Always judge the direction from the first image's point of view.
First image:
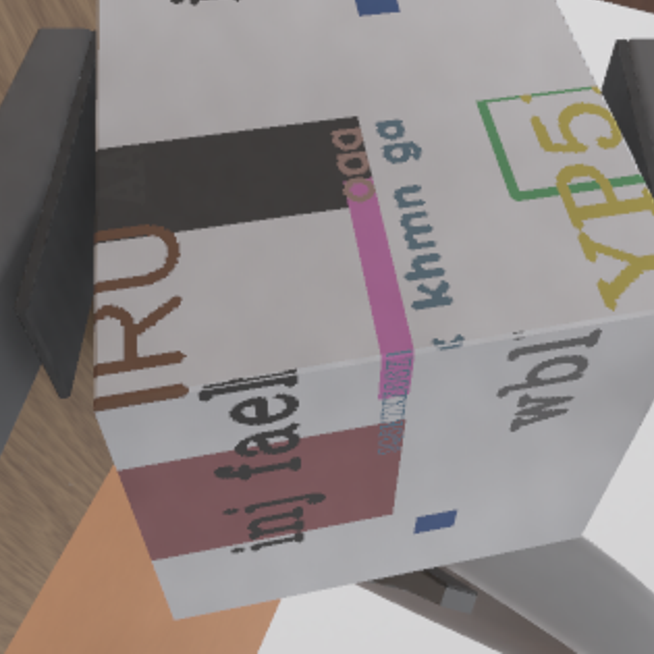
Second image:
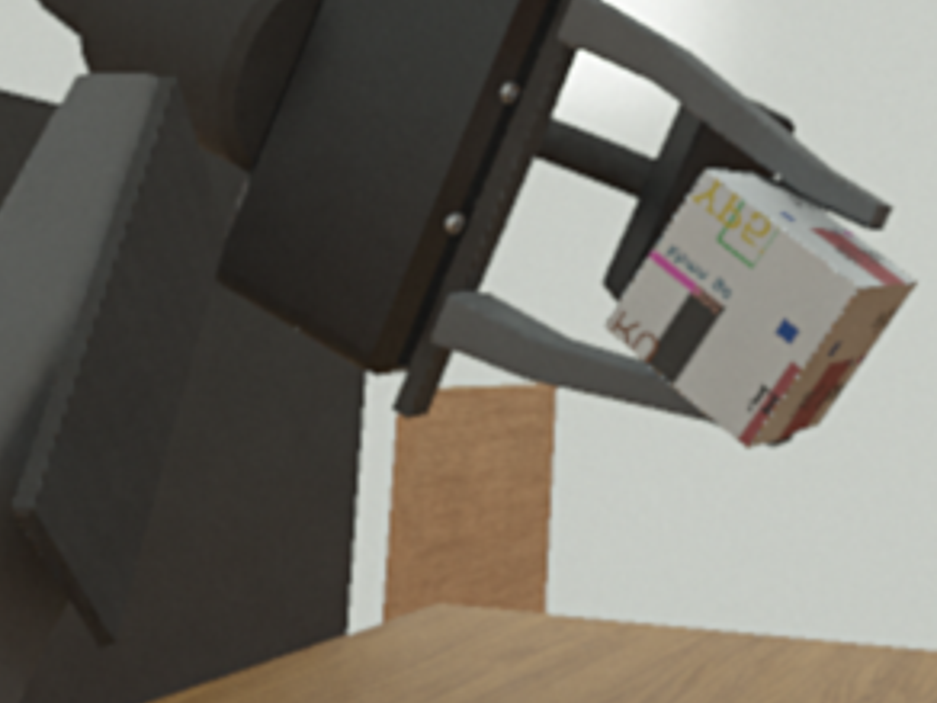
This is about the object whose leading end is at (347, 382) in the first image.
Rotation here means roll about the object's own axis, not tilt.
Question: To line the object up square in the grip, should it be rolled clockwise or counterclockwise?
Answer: clockwise
